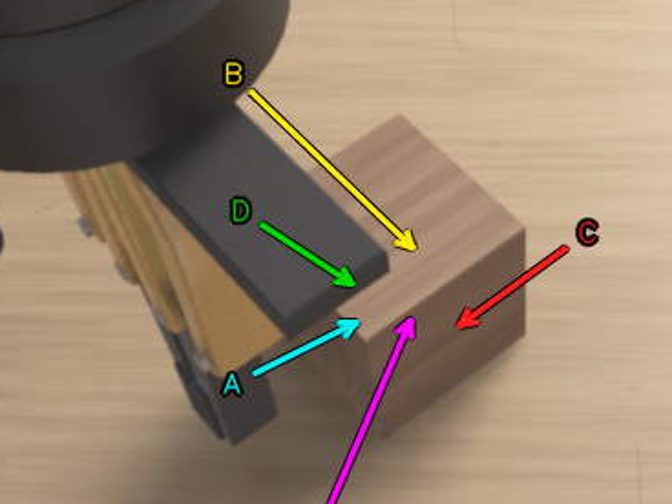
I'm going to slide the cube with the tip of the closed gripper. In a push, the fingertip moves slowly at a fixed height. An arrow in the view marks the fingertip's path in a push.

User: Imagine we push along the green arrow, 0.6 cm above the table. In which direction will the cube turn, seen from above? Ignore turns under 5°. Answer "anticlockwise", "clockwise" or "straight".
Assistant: straight
